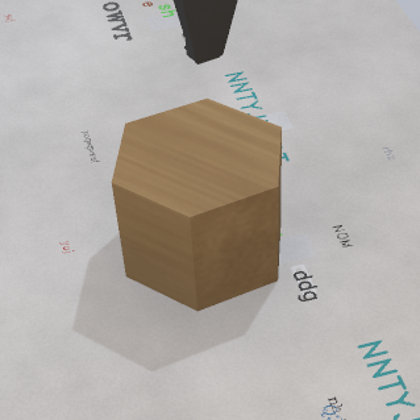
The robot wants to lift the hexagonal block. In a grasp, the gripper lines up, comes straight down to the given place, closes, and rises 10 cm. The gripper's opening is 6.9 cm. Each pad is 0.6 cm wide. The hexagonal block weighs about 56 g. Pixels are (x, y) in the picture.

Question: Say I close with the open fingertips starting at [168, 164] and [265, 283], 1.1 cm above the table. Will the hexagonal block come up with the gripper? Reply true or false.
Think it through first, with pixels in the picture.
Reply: Way in: clear.
The fingers overlap it by 3.0 cm from their tips.
Width at the pads: 5.1 cm
Once gripped, the pads press on it head-on.
Weight: about 56 g
Center of mass: [202, 203], 0.4 cm horizontally from the middle of where it's gripped
The pads can hold that.
Answer: true
